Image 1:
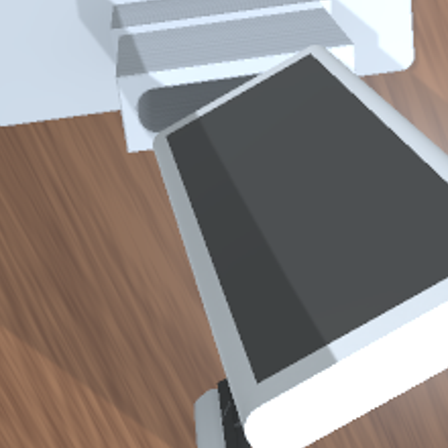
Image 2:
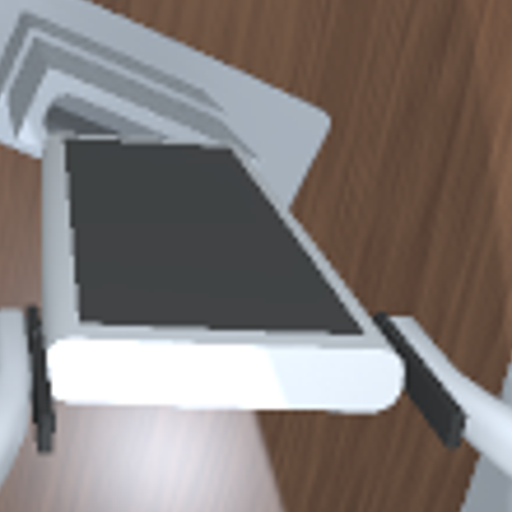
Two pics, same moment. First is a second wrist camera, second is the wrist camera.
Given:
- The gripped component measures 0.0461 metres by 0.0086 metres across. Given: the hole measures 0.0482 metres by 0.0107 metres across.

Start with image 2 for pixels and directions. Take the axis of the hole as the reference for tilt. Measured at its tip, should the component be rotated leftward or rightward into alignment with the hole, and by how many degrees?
Leftward, 4°

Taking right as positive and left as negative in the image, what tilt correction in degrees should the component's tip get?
-4°

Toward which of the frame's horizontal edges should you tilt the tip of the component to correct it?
Toward the top edge

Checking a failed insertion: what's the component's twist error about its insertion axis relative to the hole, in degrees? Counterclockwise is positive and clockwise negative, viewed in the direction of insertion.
21°

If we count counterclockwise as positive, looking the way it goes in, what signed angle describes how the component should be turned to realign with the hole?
-21°

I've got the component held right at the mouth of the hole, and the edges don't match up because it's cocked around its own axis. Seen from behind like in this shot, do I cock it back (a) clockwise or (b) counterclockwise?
a
